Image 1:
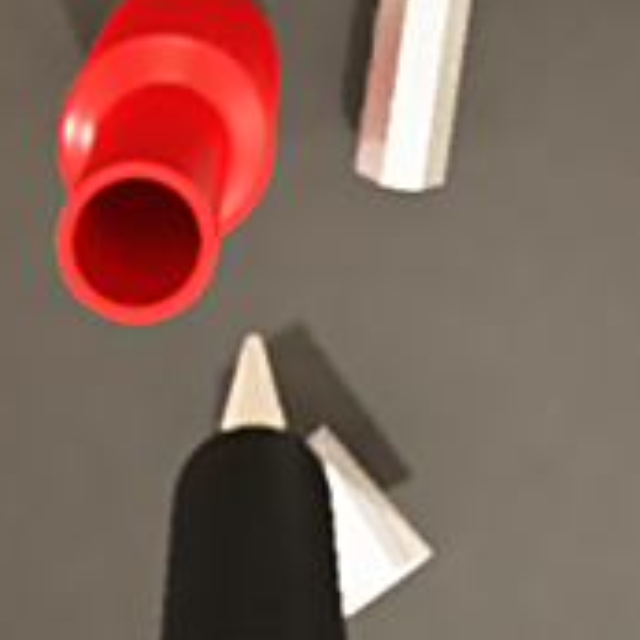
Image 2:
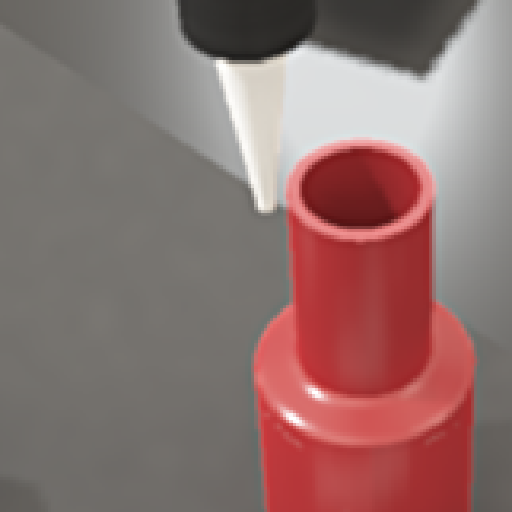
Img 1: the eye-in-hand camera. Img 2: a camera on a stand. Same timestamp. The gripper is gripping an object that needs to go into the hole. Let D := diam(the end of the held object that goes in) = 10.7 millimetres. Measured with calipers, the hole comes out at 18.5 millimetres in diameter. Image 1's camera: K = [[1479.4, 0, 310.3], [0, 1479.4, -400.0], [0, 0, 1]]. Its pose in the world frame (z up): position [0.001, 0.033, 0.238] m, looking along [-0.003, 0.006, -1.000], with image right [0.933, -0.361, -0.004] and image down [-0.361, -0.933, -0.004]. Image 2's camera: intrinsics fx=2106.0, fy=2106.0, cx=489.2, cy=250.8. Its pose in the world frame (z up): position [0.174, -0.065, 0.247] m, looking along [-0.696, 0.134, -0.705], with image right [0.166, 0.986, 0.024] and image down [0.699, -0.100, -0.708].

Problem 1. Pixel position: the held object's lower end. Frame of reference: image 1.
(253, 343)
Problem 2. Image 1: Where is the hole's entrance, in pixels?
(136, 242)
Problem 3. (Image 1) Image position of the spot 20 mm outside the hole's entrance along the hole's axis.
(117, 310)
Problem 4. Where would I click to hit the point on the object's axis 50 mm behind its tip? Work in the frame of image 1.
(253, 596)
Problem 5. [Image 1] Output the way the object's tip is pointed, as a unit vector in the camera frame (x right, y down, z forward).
[-0.04, 0.00, 1.00]
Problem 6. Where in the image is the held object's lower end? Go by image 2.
(266, 206)
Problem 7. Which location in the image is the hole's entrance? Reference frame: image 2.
(360, 187)
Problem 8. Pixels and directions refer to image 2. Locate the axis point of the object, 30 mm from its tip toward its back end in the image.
(251, 47)
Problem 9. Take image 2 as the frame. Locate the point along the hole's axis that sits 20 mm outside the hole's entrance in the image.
(357, 85)
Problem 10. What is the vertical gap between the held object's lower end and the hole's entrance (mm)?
9.6 mm
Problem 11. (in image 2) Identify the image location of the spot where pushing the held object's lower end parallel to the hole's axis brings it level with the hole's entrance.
(270, 254)
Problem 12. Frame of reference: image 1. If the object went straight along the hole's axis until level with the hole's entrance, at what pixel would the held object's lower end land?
(256, 308)
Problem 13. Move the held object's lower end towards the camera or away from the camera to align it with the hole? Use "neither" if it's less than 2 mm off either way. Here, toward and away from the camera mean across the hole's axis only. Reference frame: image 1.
Towards
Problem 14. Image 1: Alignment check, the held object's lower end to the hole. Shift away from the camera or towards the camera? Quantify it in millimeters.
Towards, 6.1 mm
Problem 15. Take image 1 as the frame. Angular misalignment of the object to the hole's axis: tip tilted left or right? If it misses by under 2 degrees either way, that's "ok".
Left
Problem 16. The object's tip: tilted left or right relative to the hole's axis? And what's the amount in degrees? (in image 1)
Left, 3 degrees
